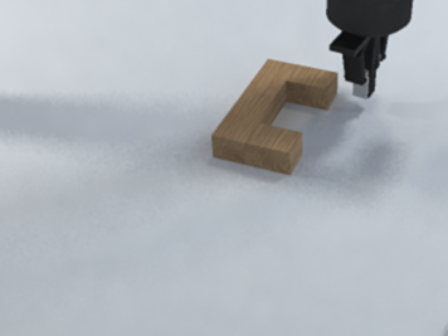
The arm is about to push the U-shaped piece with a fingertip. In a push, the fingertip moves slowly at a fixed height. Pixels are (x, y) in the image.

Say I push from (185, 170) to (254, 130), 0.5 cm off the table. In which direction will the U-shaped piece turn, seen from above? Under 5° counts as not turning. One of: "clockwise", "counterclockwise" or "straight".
straight
